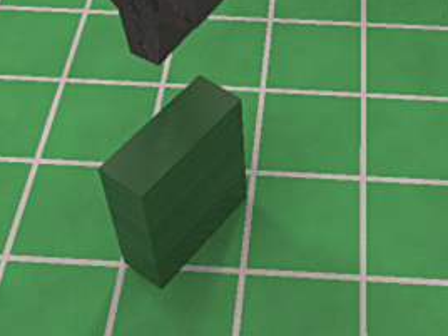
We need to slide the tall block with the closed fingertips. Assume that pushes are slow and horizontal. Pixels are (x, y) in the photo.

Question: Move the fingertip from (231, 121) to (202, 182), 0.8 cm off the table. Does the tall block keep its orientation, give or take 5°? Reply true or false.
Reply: true
